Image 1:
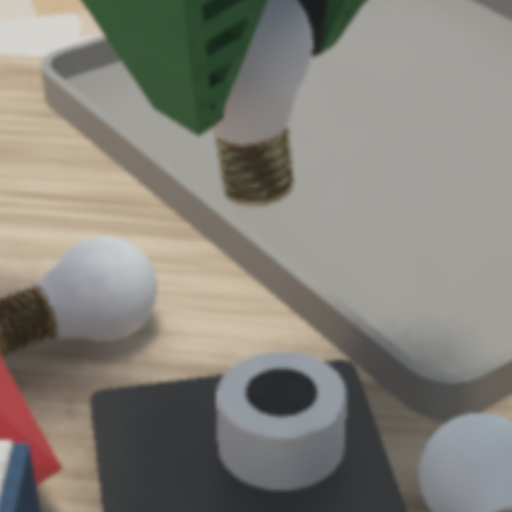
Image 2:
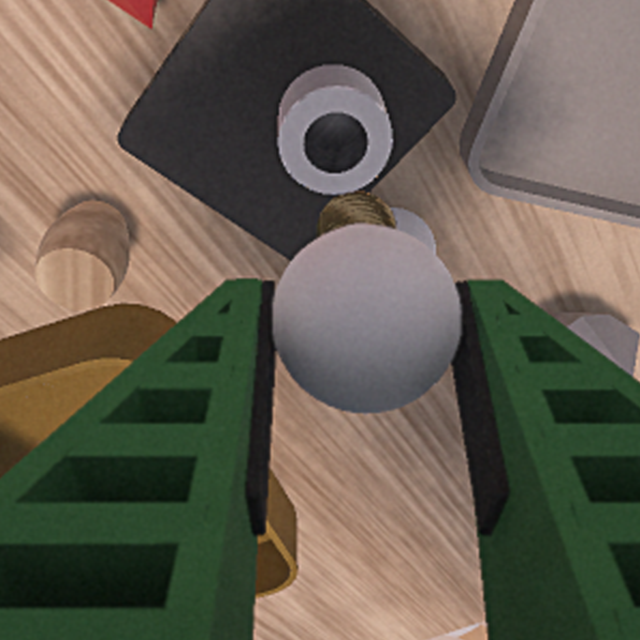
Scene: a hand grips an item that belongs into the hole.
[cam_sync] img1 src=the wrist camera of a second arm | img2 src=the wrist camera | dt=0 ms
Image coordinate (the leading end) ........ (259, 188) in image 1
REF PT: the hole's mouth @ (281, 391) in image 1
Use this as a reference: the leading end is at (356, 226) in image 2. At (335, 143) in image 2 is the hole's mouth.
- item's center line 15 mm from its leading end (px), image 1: (248, 107)
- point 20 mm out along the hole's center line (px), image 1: (281, 304)
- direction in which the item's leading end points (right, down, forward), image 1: [0.10, 0.80, 0.59]
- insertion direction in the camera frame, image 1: [-0.01, 0.79, 0.61]
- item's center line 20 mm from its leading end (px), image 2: (363, 294)
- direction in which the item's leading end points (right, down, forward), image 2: [-0.01, -0.55, 0.84]
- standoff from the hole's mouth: 41 mm
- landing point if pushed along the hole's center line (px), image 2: (337, 119)
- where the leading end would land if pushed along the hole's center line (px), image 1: (261, 379)
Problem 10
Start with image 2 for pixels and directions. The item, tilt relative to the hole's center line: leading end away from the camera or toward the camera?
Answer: away
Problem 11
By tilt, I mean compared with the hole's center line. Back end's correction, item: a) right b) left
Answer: a
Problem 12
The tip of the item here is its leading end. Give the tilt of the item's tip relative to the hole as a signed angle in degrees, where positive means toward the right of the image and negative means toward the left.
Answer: +2°
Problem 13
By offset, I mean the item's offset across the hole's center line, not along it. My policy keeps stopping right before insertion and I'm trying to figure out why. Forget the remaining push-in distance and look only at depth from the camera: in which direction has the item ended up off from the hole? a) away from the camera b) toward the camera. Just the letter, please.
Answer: b
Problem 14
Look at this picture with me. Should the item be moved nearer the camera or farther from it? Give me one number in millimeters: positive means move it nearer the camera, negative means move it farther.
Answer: -5 mm
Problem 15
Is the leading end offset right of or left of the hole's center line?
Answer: right
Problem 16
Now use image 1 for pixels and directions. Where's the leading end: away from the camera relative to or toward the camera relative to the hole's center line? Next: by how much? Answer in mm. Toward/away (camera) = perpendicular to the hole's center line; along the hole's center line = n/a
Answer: away, 3 mm
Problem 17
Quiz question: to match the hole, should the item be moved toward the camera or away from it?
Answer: Toward it
